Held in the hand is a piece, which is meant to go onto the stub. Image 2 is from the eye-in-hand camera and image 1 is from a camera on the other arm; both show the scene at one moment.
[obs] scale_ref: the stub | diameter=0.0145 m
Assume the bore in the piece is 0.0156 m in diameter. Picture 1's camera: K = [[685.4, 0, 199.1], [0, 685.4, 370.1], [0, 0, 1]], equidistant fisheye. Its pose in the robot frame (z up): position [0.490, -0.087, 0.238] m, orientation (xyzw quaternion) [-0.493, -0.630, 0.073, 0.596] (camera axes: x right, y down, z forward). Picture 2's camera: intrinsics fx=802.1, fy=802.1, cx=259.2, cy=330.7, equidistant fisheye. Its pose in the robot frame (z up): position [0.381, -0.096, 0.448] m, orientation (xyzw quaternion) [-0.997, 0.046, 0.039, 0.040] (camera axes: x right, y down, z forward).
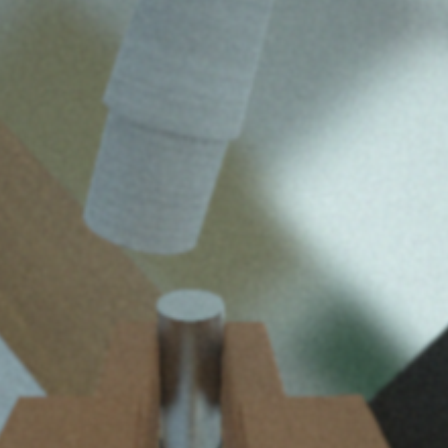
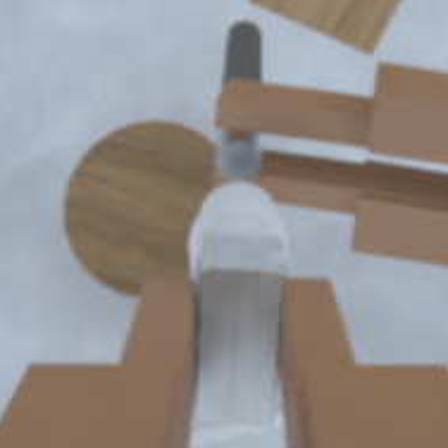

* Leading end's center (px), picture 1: [140, 228]
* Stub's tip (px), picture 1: [190, 304]
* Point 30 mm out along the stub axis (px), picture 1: [190, 170]
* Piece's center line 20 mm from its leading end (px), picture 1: [165, 136]
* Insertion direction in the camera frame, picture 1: [-0.01, 0.84, 0.54]
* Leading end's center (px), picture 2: [238, 219]
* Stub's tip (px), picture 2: [238, 162]
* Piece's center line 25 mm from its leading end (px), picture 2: [238, 243]
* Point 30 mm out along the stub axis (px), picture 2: [236, 210]
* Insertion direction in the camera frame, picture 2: [0.00, -0.63, 0.78]
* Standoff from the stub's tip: 18.1 mm
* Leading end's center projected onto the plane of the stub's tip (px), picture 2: [239, 191]
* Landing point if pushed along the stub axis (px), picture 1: [142, 306]
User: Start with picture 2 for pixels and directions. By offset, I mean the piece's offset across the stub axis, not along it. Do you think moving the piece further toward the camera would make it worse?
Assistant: No
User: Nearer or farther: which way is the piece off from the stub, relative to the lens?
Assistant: Farther
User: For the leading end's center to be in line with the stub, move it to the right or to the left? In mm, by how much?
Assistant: 0.9 mm left
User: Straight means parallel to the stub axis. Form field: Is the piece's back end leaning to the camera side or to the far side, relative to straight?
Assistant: The back end leans 16° to the camera side.
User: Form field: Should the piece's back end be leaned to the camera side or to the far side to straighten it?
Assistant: The back end should be leaned 16° to the far side.
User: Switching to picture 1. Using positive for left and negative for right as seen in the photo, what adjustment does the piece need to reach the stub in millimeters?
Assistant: -10.3 mm
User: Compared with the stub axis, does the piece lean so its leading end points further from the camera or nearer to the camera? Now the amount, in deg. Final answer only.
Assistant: 1° further
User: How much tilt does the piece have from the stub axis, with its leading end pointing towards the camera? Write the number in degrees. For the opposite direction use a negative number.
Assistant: -1
